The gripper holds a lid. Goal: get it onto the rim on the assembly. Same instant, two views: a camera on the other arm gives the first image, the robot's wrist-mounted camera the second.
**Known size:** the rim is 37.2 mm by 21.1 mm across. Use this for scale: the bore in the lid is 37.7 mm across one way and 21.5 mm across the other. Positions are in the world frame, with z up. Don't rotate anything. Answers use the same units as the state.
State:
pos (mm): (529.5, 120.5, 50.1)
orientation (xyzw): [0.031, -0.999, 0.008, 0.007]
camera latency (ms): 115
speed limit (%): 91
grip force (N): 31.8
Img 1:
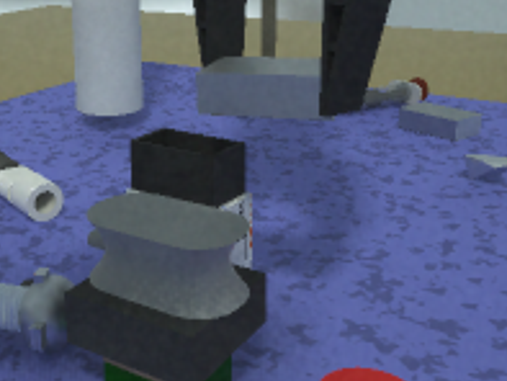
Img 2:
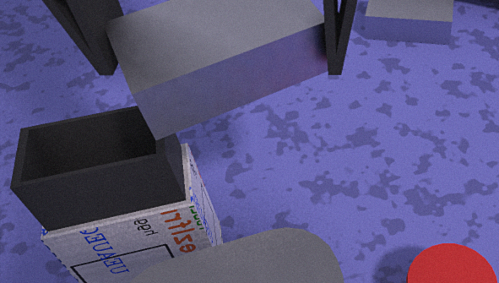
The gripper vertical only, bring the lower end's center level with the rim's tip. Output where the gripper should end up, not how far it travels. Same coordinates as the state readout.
(529.5, 120.5, 30.1)
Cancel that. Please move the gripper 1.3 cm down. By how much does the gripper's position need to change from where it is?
(0.0, 0.0, -13.0)
